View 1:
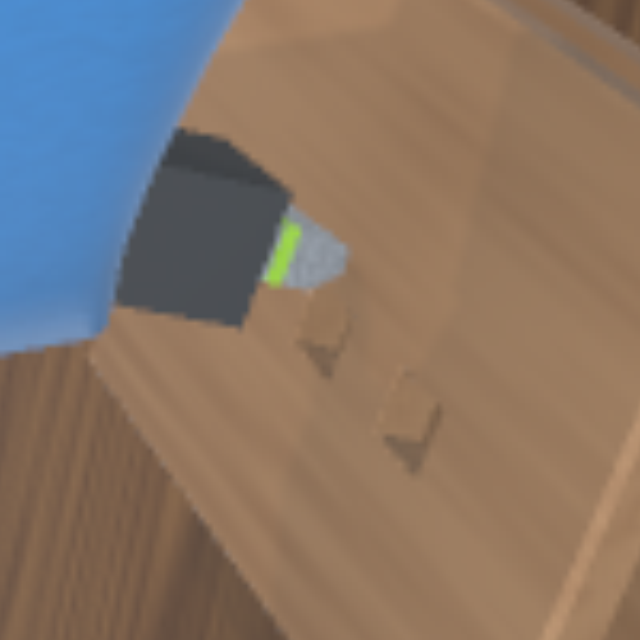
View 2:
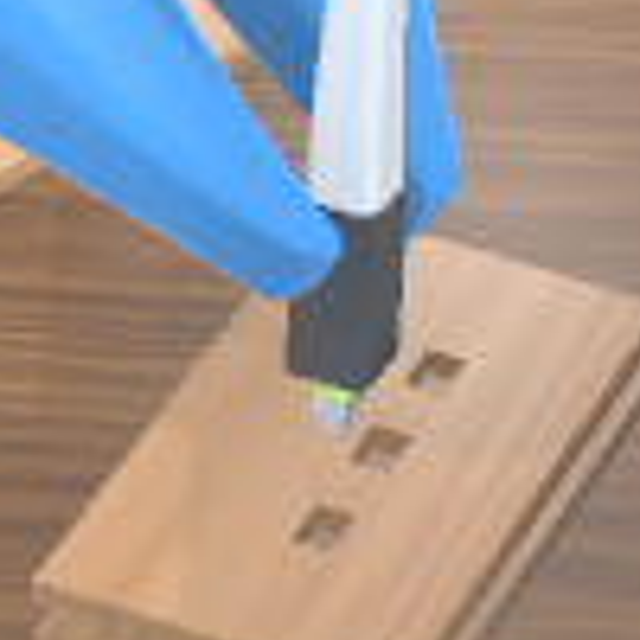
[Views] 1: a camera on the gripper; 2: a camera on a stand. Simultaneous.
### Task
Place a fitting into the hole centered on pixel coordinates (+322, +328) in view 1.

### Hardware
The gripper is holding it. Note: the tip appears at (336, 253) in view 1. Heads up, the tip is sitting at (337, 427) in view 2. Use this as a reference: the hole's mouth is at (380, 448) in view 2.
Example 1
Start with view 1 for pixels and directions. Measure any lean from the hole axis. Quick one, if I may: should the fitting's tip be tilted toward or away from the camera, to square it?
Toward

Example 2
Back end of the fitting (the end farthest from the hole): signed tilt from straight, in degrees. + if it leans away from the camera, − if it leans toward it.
-7°

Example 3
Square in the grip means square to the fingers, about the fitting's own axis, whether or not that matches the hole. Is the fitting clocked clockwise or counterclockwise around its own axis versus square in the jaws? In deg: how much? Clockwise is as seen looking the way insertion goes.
Hard to tell from this view: probably between 4° counterclockwise and 39° counterclockwise. A closer look or another angle would help.

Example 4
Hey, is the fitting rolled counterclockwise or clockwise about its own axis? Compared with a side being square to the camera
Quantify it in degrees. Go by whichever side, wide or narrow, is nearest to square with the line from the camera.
Can't tell exactly from this view: somewhere between 21° clockwise and 14° counterclockwise. A closer look or another angle would help.

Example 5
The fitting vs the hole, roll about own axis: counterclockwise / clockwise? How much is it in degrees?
Can't tell exactly from this view: probably between 16° clockwise and 18° counterclockwise. A closer look or another angle would help.

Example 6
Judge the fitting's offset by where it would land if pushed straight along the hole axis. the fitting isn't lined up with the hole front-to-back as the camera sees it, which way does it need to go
back, away from the camera

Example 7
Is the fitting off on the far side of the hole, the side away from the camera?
No
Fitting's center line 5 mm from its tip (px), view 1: (242, 234)
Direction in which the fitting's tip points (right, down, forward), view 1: [0.81, 0.12, 0.58]
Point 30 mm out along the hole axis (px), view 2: (388, 117)
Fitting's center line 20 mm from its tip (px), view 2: (352, 190)
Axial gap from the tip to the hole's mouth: 0.001 m
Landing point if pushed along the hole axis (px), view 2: (336, 435)
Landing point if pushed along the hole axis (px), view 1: (350, 257)

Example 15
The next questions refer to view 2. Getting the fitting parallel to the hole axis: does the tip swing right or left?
Right

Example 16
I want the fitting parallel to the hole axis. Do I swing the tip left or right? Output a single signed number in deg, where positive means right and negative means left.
2

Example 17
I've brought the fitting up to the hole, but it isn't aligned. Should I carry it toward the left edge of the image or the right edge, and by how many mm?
The right edge, 3 mm

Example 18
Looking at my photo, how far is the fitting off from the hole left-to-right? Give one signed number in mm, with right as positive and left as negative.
-3 mm
